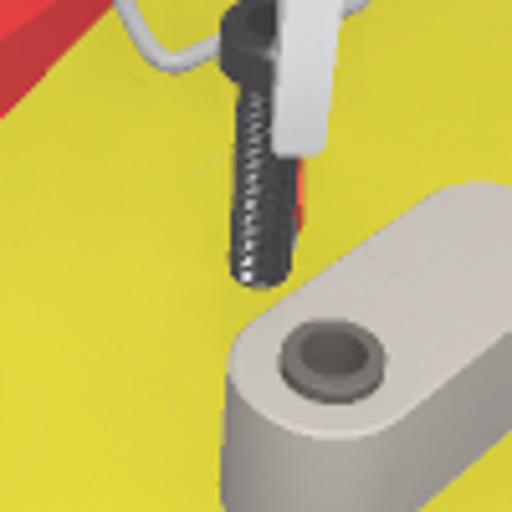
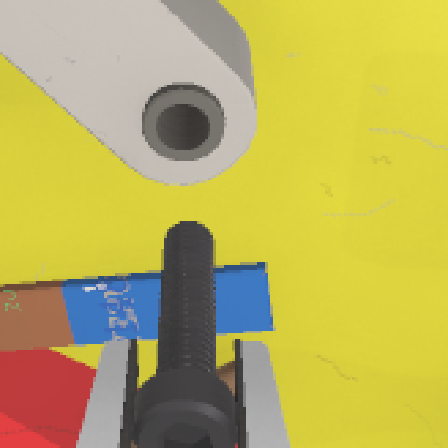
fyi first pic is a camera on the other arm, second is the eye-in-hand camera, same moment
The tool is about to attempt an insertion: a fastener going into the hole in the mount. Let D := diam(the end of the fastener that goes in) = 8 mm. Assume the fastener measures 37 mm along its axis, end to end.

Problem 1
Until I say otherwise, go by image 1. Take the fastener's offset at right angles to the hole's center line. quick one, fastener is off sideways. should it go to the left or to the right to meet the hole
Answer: to the right

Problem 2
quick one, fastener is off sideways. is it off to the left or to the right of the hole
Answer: to the left

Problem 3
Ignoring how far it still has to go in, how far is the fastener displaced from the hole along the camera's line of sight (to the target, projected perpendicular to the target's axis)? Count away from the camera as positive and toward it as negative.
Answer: -3.1 mm

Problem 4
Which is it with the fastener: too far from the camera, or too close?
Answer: Too close to the camera, 3.1 mm.
